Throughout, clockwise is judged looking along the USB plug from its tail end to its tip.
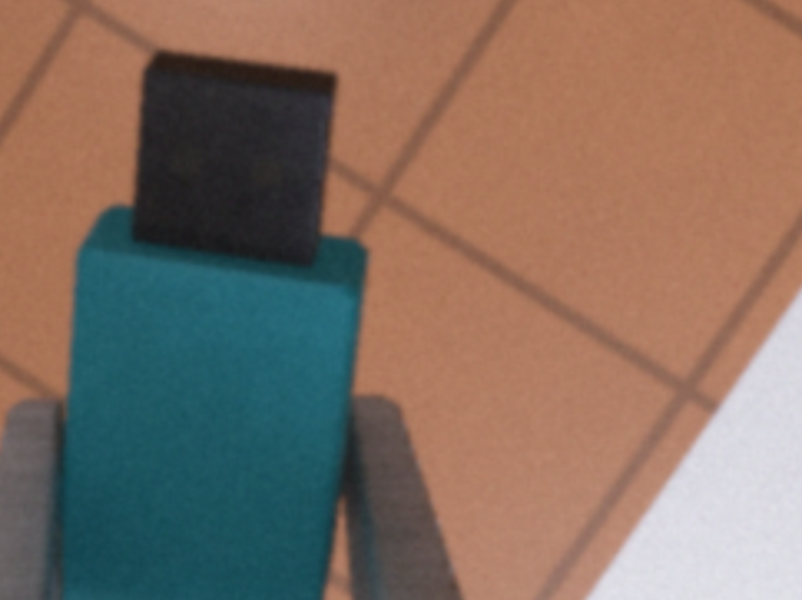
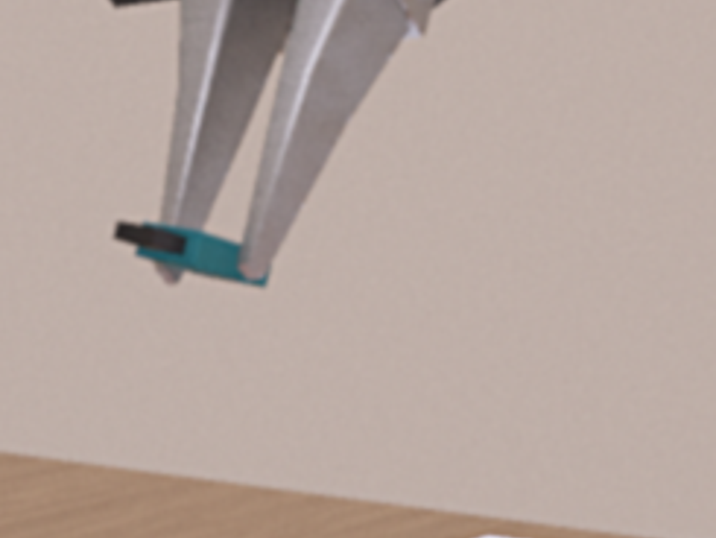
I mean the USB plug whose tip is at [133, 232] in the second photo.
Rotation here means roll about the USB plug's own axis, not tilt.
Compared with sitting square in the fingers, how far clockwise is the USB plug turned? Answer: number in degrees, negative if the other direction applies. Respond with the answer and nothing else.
-12

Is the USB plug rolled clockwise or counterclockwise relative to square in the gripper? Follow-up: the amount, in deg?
12° counterclockwise
